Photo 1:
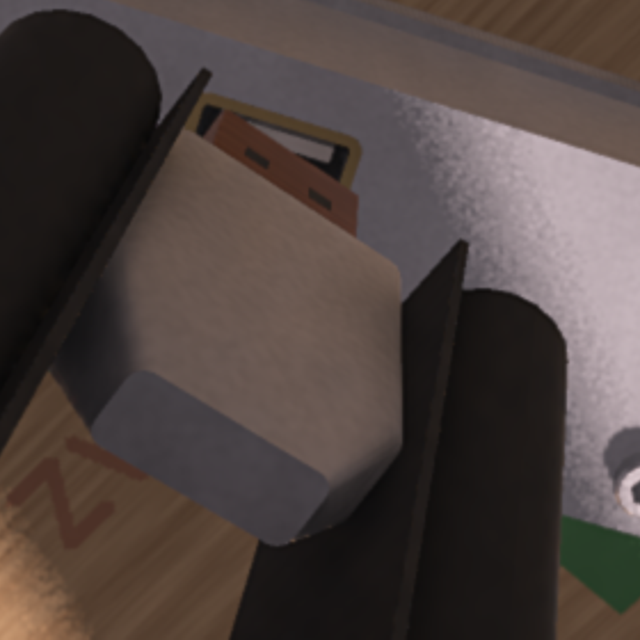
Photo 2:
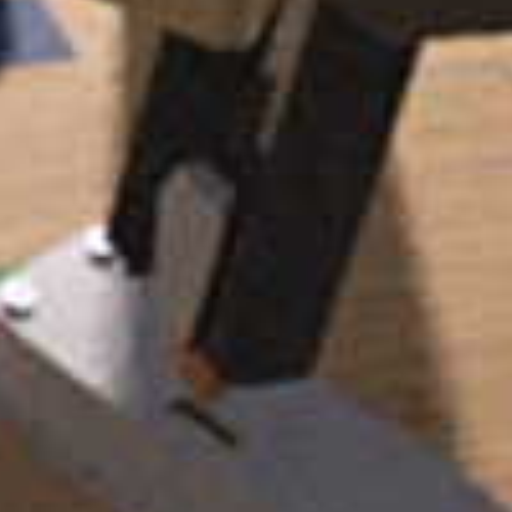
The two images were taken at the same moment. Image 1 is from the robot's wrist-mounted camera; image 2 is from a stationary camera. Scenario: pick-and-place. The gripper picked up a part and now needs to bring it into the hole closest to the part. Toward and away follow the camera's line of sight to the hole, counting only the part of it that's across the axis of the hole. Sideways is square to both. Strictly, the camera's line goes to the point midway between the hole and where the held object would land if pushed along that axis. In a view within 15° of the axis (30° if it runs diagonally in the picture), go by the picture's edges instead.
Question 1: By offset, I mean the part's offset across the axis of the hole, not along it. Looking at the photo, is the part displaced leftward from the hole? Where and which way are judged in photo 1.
No
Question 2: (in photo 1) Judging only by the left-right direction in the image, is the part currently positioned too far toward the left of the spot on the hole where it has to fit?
No
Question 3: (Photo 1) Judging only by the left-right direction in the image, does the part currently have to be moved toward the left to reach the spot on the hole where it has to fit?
Yes
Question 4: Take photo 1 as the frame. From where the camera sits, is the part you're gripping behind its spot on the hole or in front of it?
In front
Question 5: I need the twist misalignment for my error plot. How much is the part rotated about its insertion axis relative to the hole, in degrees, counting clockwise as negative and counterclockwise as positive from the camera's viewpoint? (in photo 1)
-18.2°
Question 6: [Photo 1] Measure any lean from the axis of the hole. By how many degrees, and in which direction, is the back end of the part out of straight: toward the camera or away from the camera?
3.7°, toward the camera
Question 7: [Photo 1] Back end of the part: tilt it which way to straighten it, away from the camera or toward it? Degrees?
Away from the camera, 3.7°
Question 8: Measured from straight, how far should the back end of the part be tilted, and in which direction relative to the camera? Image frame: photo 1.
3.7°, away from the camera
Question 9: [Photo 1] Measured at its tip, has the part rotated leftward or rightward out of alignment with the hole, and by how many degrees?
Leftward, 2.7°
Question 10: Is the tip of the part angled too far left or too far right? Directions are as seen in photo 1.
Too far left
